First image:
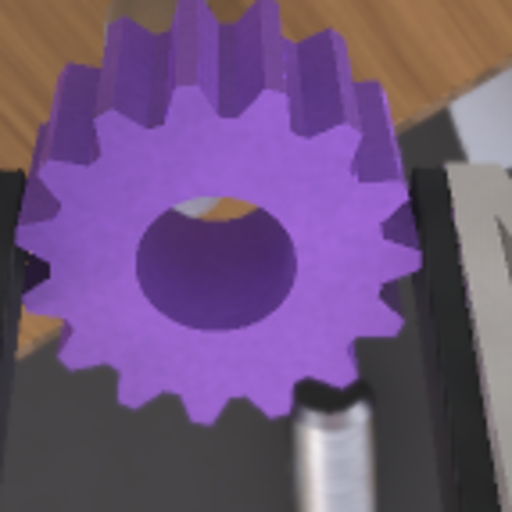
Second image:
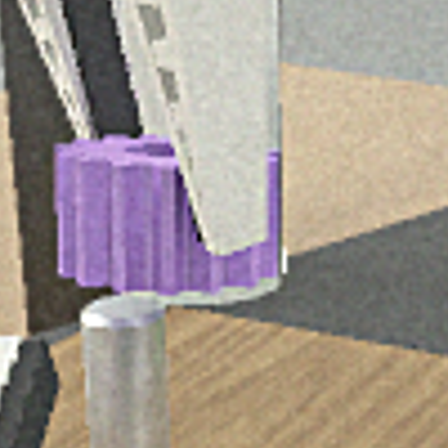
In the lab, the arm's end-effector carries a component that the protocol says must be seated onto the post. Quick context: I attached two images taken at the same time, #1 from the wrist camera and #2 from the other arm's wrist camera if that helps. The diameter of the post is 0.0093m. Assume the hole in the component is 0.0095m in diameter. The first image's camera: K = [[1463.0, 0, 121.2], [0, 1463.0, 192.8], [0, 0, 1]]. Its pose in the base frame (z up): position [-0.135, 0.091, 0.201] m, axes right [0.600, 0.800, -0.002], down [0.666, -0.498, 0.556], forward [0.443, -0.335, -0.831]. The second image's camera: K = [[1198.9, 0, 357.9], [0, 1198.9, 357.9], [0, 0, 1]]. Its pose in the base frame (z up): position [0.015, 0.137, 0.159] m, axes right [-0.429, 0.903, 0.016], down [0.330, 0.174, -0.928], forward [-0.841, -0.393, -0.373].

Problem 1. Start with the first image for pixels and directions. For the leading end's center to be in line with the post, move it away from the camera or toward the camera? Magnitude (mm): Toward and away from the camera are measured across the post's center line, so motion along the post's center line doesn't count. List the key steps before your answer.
The first image: leading end at (215, 159), post at (165, 178)
The second image: leading end at (169, 268), post at (122, 306)
Let g be the gap along the axis, d the offset away from the first image's camera, and s the offset to the right in the first image
s ≈ 3.5 mm
In the first image it looks -1.1 mm out along the axis: 0.55 g + 0.84 d - 0.03 s = -1.1
In the second image it looks 3.9 mm out along the axis: 0.94 g - 0.12 d - 0.31 s = 3.9
Solving: g = 4.8 mm, d = -4.3 mm
So: away, 4.3 mm
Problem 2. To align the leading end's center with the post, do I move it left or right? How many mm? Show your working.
Leading end at (215, 159), post at (165, 178)
Gap along the axis ≈ 4.8 mm
Pushed straight on, it lands at (212, 122)
Its miss has a component of 49.9 px right
Scale that way ≈ 14.27 px/mm
Offset = 49.9 / 14.27 = 3.5 mm
So: left, 3.5 mm
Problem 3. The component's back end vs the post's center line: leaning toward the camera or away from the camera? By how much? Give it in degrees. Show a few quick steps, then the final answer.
Leading end at (215, 159)
10 mm back along its center line: (215, 239)
If it were straight, that would be at (224, 247)
The difference has a component of 8.2 px toward the camera
At about 13.34 px/mm, that's 8.2 / 13.34 = 0.6 mm
Its back end leans asin(0.6 / 10) = 3° that way, so its leading end points away from the camera
So: toward, 3 deg
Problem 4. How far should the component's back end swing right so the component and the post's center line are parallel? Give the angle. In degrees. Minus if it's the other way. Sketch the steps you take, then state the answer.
Leading end at (215, 159)
10 mm back along its center line: (215, 239)
If it were straight, that would be at (224, 247)
The difference has a component of 7.8 px left
At about 16.48 px/mm, that's 7.8 / 16.48 = 0.5 mm
Its back end leans asin(0.5 / 10) = 3° that way, so its leading end points right
So: 3
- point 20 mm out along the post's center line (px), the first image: (173, 362)
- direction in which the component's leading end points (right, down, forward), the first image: [0.05, -0.51, 0.86]
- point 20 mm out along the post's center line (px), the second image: (111, 127)
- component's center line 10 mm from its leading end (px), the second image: (169, 177)
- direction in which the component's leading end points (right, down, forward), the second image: [-0.04, 0.95, 0.30]
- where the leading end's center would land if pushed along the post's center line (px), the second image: (171, 309)
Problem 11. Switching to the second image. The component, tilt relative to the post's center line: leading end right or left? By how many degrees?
left, 2 deg
